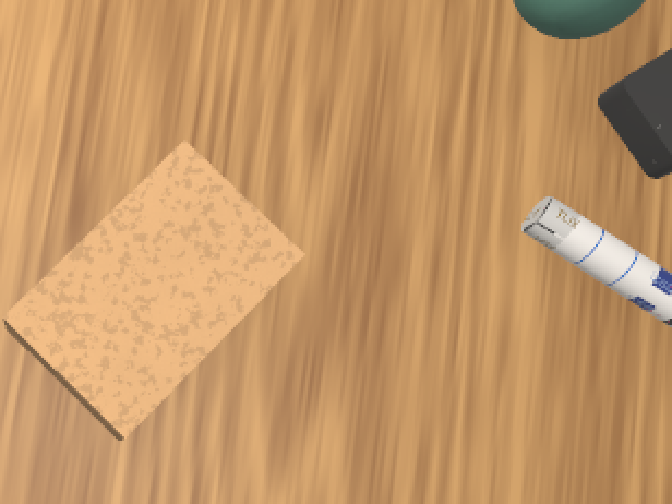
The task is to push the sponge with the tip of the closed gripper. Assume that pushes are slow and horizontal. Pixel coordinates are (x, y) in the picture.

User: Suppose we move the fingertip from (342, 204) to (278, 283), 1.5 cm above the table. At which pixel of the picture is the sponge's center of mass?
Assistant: (151, 292)

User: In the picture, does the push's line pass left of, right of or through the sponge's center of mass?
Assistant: Right of it

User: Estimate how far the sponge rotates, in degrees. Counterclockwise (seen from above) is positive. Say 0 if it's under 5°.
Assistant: -17
